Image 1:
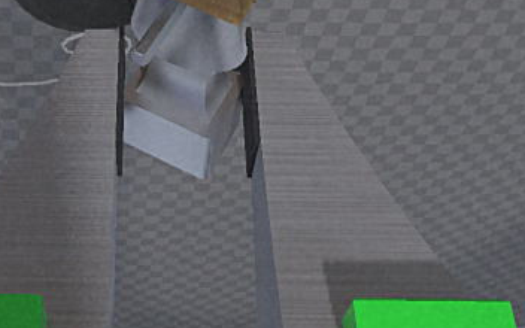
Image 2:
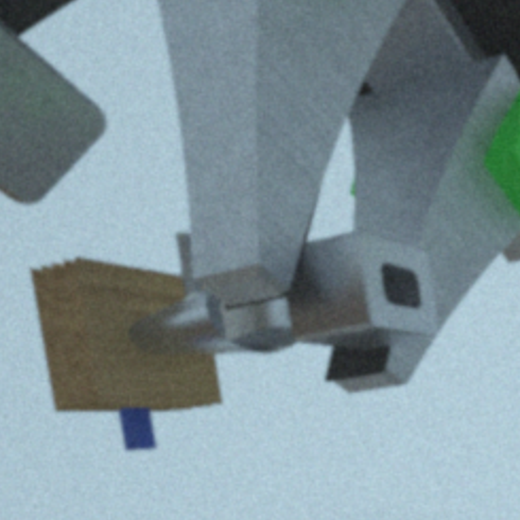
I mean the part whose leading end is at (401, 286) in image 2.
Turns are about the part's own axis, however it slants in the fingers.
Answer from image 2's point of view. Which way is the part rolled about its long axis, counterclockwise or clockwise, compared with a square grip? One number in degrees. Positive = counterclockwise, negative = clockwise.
28
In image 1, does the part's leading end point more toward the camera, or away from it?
away
